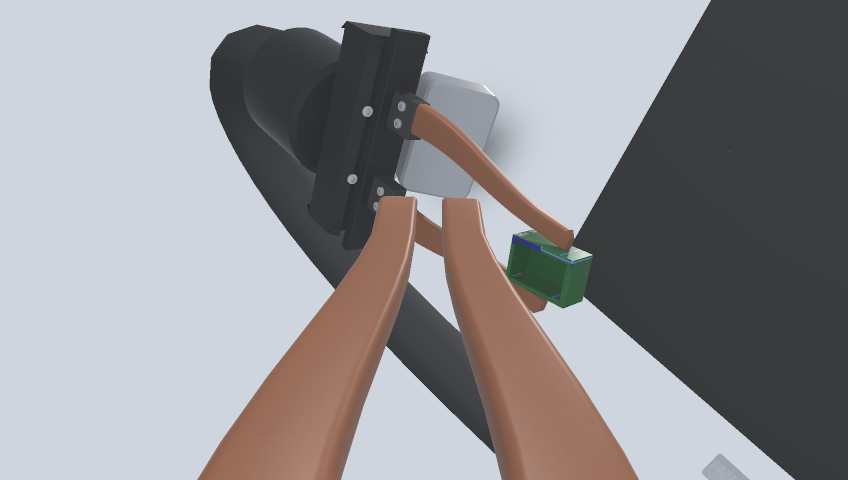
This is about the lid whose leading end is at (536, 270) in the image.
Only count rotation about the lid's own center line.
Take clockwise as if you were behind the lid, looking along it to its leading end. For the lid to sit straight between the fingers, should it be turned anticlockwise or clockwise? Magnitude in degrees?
10° anticlockwise
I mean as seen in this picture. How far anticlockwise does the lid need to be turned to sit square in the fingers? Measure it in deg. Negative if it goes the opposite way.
-10
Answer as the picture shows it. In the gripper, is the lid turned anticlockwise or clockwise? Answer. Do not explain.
Anticlockwise
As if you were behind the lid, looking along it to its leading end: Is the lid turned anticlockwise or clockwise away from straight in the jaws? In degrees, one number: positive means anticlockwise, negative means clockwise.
-10
